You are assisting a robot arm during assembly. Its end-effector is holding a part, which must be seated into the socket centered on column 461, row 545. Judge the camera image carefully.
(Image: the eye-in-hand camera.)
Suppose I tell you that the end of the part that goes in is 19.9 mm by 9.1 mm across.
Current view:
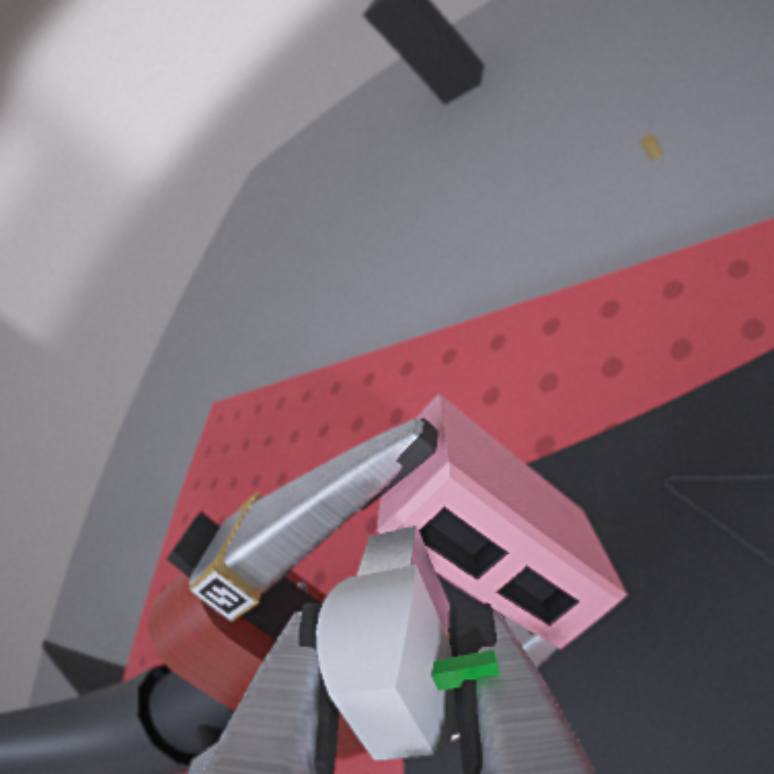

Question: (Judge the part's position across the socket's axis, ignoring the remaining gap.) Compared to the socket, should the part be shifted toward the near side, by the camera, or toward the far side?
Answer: Toward the far side, 16.1 mm.
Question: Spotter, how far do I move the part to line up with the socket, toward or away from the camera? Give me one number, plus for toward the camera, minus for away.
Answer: -16.1 mm
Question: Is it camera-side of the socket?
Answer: Yes.
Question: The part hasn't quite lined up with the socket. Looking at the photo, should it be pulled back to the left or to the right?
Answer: It should be pulled back to the right.
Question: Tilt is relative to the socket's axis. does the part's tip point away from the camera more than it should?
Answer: yes
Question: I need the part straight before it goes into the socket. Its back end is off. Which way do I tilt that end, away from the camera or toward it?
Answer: Away from the camera.
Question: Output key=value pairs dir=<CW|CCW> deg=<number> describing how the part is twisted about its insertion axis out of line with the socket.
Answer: dir=CW deg=30
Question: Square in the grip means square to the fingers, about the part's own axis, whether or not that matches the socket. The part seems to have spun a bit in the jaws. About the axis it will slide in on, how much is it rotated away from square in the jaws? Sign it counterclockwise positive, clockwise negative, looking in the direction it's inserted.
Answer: 19°
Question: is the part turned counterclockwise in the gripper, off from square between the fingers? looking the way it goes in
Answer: yes
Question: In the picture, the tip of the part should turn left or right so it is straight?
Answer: left
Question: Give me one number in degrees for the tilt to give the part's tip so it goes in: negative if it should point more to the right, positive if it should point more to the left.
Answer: +5°
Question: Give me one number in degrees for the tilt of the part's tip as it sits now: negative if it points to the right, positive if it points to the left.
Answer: -5°
